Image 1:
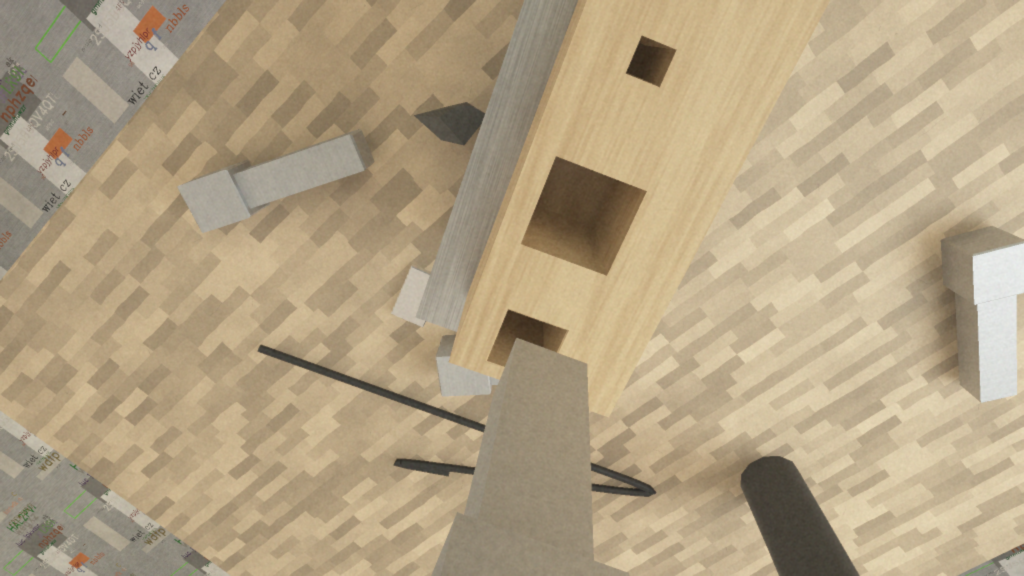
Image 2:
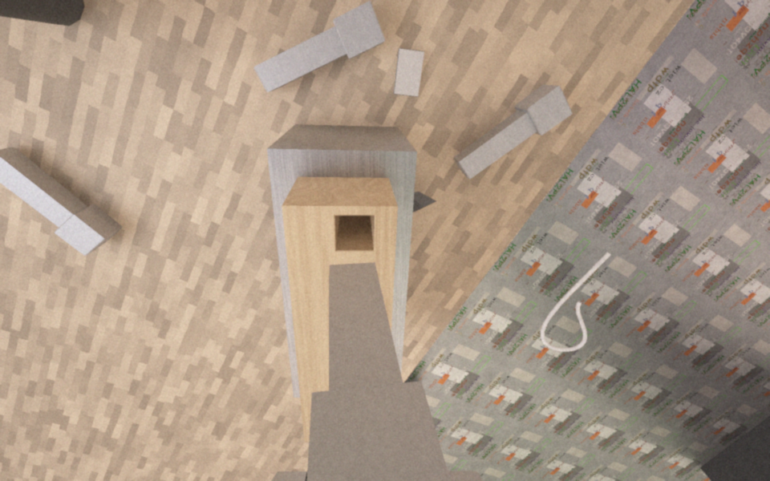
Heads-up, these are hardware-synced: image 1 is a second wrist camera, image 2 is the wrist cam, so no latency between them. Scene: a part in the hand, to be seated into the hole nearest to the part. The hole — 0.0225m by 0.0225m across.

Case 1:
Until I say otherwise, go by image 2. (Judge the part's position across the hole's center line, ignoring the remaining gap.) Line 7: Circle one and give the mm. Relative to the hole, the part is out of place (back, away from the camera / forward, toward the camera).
Back, away from the camera, 9.8 mm
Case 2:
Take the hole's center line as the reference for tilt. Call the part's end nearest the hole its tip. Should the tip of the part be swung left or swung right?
It should be swung right.
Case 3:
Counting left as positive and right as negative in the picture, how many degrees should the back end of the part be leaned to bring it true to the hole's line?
4°
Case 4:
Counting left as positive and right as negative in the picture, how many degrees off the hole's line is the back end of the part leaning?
-4°
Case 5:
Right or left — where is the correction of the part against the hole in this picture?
Right
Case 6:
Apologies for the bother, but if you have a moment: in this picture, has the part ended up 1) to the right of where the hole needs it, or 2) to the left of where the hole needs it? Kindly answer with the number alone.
2
